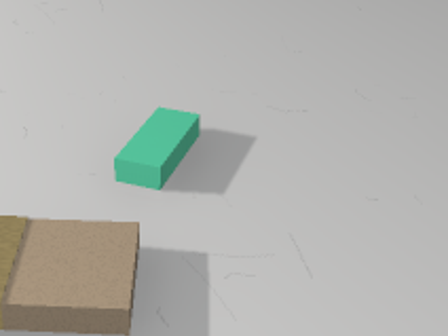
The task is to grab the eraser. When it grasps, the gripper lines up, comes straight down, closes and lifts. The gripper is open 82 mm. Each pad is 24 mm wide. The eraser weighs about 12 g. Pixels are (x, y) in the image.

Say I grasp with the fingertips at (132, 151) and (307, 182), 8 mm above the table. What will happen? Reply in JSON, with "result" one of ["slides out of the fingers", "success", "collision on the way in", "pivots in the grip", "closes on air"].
{"result": "collision on the way in"}
